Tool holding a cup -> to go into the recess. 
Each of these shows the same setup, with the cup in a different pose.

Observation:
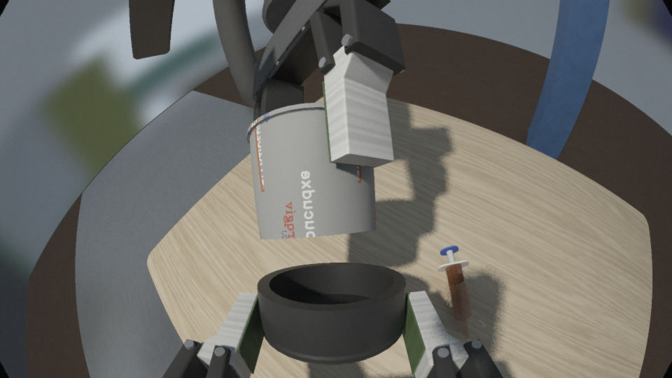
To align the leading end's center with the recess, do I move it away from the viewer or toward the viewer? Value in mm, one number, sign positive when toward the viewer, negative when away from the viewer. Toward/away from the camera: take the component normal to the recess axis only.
-3.5
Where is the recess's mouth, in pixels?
(331, 279)
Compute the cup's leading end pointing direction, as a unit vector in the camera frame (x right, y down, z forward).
[0.09, 0.98, -0.16]

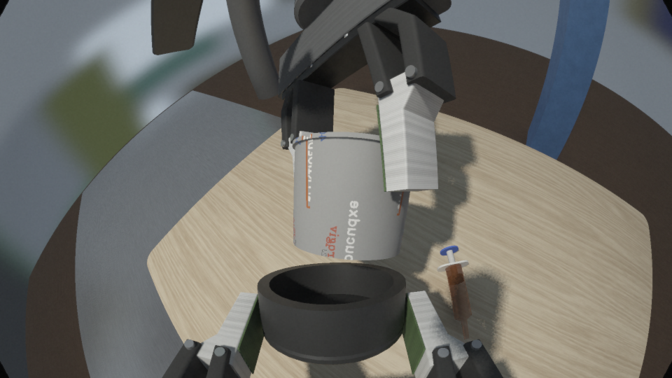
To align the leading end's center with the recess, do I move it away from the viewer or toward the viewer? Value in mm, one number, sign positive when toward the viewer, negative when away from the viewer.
6.2
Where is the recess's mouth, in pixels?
(331, 279)
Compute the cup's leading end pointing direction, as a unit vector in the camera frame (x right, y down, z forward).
[-0.09, 1.00, -0.04]

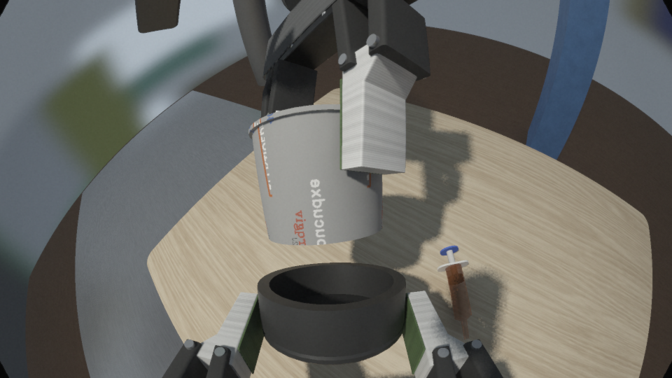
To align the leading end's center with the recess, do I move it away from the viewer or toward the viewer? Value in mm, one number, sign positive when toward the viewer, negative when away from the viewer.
-1.6
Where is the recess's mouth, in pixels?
(331, 279)
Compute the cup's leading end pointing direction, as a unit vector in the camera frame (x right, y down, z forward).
[0.10, 1.00, 0.01]

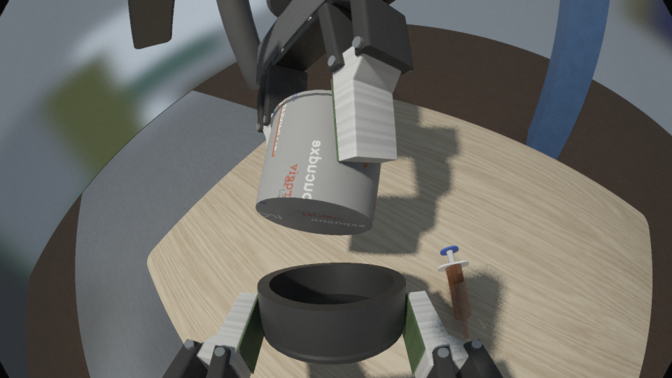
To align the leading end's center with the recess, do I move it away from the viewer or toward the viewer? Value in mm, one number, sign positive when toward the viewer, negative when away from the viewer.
-5.7
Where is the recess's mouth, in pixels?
(331, 279)
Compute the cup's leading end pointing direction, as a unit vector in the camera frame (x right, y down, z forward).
[-0.12, 0.91, -0.41]

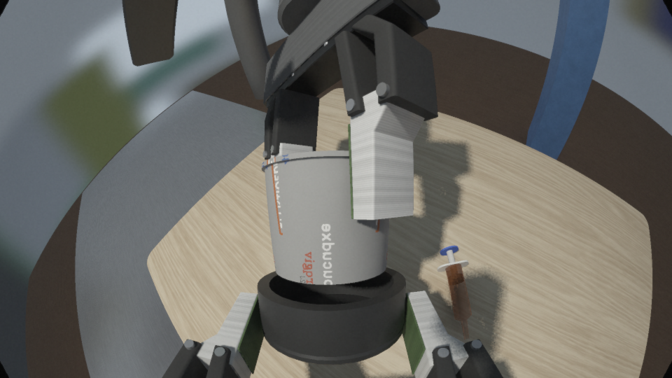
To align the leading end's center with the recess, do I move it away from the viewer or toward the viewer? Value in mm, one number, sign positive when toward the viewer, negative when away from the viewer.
0.0
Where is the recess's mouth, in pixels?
(331, 279)
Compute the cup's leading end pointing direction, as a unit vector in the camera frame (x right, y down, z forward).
[0.03, 1.00, -0.07]

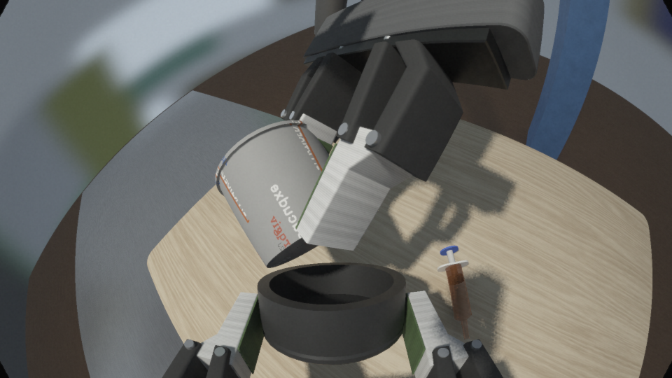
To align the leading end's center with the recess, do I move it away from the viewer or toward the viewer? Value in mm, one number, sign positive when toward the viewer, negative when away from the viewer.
1.7
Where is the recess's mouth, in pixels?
(331, 279)
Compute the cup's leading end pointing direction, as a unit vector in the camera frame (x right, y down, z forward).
[0.54, 0.80, -0.27]

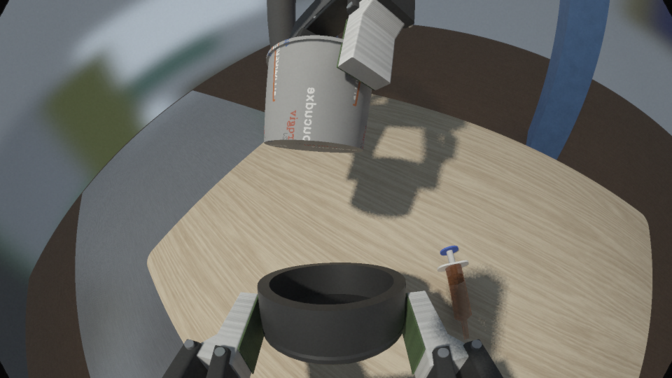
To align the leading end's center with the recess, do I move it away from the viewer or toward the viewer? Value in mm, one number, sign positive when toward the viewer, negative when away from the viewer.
11.7
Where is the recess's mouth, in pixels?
(331, 279)
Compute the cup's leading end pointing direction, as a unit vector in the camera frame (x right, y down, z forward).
[-0.08, 0.99, 0.07]

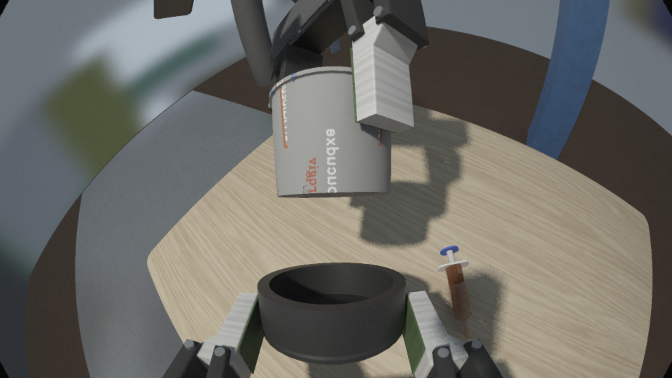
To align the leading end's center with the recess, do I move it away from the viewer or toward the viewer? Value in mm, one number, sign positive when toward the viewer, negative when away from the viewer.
-0.6
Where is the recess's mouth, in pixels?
(331, 279)
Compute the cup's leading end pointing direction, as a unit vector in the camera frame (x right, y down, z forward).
[0.03, 1.00, -0.07]
